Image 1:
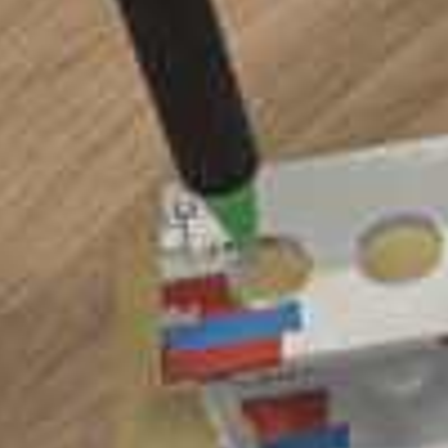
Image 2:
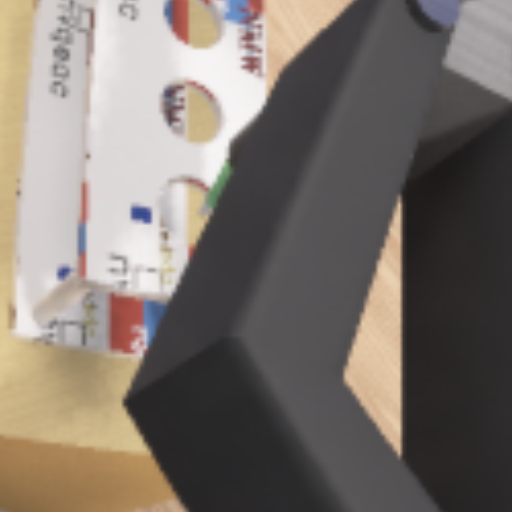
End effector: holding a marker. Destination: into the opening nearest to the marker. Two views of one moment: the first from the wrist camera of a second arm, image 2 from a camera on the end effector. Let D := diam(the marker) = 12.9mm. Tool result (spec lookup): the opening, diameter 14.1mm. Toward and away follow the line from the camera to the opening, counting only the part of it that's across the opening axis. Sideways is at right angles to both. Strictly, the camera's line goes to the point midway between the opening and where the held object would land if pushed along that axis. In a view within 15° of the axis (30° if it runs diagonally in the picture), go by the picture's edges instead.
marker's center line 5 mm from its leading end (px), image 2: [213, 203]
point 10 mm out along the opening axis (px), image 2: [218, 192]
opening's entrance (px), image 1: [266, 271]
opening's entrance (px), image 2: [193, 211]
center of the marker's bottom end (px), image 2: [201, 213]
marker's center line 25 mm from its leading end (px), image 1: [217, 159]

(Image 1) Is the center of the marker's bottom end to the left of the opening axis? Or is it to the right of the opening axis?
left

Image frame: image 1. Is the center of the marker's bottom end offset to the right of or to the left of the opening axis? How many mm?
1 mm left

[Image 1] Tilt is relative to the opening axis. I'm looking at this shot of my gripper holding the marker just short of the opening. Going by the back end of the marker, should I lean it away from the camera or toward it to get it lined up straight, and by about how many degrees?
Toward the camera, 2°

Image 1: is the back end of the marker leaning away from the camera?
yes
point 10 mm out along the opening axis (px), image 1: [252, 234]
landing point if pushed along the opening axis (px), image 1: [257, 273]
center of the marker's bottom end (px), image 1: [253, 261]
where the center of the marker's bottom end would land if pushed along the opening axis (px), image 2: [194, 218]

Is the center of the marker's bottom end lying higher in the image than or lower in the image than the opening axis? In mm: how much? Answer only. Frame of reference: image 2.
1 mm lower

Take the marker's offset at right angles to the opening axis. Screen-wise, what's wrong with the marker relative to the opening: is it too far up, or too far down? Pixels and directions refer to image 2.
It's too far down on the screen.
